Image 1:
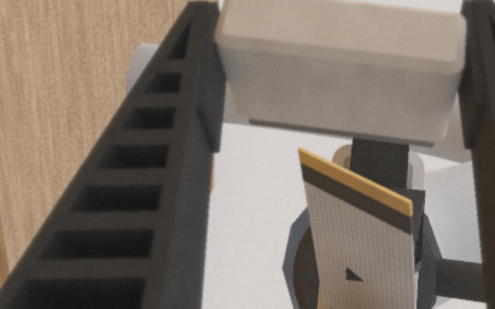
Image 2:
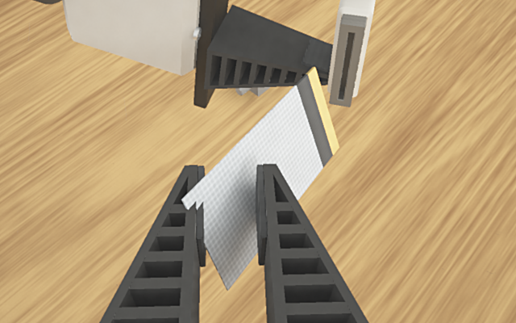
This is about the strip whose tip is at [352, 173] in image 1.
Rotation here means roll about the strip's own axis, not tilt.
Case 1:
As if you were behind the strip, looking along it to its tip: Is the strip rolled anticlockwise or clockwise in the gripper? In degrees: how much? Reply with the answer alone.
Anticlockwise, 23.8 deg

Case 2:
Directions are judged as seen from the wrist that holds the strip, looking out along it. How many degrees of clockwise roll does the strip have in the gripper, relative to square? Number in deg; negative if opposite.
-23.8

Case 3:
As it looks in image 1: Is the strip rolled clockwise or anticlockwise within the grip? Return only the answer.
Clockwise
